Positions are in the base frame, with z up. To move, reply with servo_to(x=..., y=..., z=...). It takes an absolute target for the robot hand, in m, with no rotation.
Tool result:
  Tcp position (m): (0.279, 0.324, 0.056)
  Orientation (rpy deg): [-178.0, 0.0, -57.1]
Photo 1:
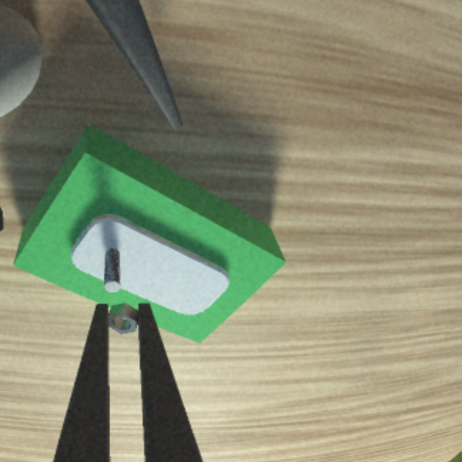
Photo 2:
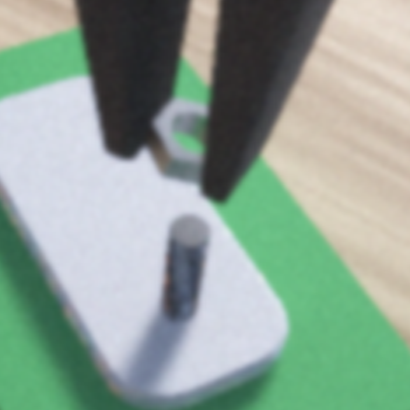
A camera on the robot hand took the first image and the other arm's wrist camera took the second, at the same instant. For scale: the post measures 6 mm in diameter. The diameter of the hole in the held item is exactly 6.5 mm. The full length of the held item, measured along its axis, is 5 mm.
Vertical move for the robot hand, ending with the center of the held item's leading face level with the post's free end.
servo_to(x=0.279, y=0.324, z=0.047)
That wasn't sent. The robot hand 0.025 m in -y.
servo_to(x=0.279, y=0.299, z=0.056)
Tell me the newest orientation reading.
[-178.0, 0.0, -57.1]
